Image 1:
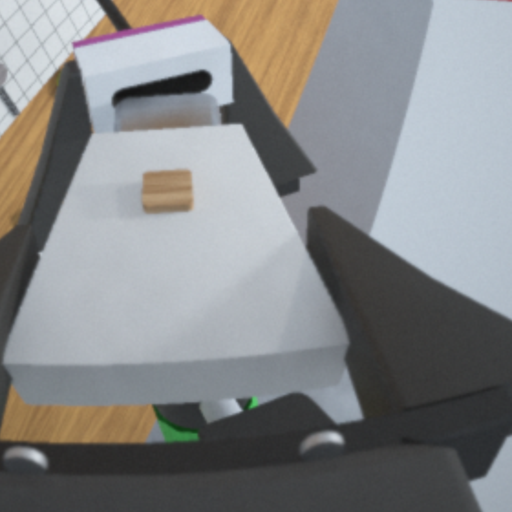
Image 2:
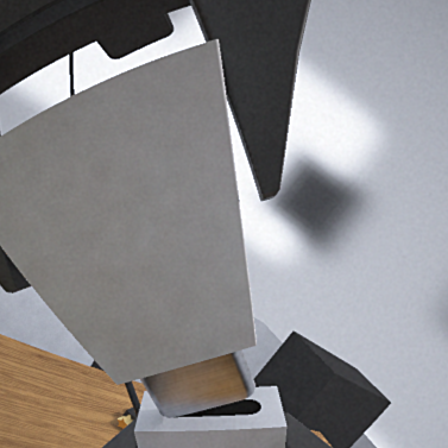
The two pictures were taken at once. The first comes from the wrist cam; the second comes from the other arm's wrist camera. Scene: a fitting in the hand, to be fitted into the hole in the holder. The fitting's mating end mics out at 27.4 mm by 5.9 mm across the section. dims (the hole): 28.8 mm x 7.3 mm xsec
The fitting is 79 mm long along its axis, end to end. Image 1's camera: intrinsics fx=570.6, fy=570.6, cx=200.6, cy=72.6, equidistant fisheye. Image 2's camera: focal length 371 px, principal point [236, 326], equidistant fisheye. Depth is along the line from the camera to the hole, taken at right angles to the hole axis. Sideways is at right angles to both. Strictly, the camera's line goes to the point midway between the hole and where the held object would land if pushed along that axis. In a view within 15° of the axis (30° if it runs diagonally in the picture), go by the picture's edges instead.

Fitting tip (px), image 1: [166, 104]
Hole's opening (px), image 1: [162, 90]
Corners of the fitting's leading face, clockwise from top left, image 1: [117, 98], [214, 92], [214, 109], [119, 115]
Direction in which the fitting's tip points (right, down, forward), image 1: [-0.07, -0.56, 0.83]
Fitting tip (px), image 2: [207, 401]
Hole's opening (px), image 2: [210, 408]
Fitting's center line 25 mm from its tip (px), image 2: [171, 326]
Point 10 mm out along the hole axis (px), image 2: [208, 378]
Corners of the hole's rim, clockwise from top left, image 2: [161, 401], [259, 398], [262, 414], [158, 417]
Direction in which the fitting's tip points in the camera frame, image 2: [0.30, 0.81, 0.50]
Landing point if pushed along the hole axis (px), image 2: [208, 412]
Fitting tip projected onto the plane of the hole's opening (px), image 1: [162, 97]
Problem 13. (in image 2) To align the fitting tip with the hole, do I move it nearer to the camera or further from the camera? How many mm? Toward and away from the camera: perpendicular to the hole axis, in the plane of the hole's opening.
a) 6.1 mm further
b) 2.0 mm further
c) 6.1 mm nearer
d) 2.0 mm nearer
b
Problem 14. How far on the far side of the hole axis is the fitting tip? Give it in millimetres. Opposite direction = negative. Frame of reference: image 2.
-2.0
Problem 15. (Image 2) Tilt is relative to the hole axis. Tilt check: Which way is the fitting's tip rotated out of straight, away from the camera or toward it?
The tip is rotated 4° away from the camera.
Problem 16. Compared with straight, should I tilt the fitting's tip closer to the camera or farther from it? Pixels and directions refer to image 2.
Closer to the camera.
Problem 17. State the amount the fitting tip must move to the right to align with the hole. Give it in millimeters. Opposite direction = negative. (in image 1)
+1.1
